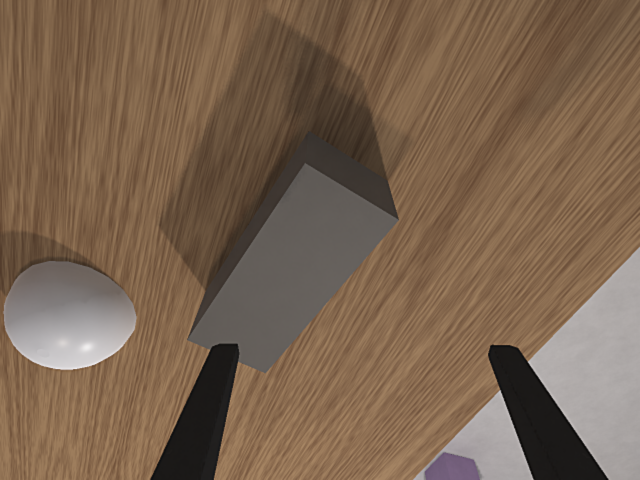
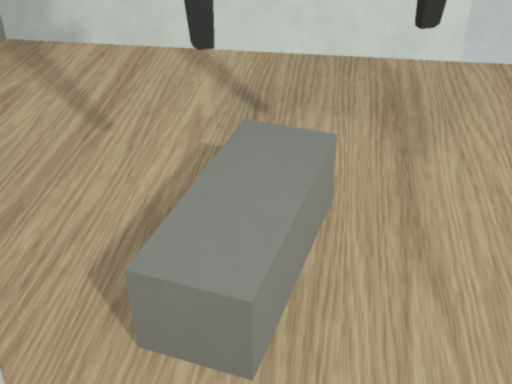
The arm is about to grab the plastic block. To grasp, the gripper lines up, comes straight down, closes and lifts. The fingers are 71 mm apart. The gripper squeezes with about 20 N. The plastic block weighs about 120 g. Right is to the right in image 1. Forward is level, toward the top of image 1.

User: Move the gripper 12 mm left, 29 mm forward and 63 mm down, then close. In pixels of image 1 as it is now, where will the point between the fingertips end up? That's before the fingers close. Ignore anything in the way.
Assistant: (324, 165)

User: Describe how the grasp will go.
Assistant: It slips out as the fingers close.

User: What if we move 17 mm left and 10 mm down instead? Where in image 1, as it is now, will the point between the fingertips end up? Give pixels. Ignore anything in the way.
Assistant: (305, 323)

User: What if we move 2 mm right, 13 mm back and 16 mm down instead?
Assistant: (362, 341)

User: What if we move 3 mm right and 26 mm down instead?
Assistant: (366, 291)
